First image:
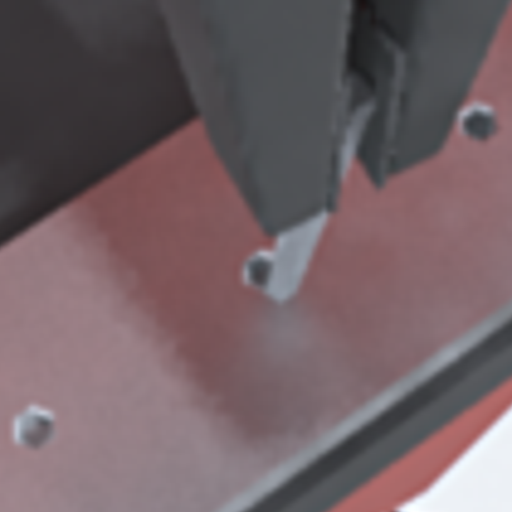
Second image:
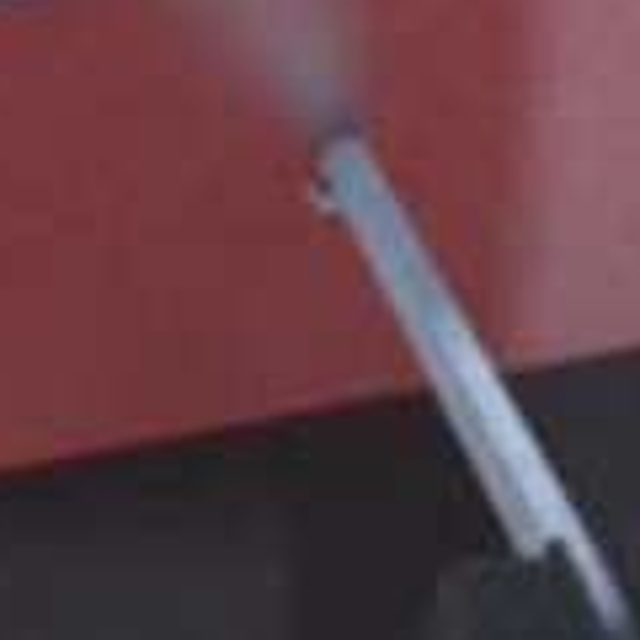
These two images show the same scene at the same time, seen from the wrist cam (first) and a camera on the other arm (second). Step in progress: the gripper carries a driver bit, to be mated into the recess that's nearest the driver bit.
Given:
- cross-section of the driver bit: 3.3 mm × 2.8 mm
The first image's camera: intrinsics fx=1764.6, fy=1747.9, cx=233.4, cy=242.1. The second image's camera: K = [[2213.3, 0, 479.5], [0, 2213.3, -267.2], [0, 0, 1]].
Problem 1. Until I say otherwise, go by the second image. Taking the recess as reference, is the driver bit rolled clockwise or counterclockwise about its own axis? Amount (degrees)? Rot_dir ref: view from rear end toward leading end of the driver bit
Hard to tell from this view: probably between 19° clockwise and 11° counterclockwise. I'd look again from closer, or from another side.
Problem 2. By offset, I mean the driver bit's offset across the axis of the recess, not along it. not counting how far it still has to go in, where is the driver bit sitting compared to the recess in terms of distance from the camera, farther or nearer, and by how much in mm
nearer, 2.4 mm
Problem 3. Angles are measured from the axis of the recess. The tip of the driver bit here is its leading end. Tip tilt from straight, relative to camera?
7° away from the camera.
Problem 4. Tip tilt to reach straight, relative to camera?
7° toward the camera.
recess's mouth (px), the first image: (263, 270)
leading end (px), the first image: (279, 285)
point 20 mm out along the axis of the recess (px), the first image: (262, 192)
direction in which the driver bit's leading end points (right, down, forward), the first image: [-0.06, 0.25, 0.97]
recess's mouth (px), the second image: (339, 182)
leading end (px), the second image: (344, 161)
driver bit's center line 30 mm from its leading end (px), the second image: (503, 453)
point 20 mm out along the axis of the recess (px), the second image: (434, 403)
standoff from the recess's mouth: 1.4 mm
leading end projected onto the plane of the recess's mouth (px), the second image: (338, 147)
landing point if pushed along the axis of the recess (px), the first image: (279, 290)
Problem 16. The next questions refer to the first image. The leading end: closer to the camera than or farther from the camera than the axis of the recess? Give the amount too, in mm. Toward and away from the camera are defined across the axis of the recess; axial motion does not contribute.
closer, 2.0 mm
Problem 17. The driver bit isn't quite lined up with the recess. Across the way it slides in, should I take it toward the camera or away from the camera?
away
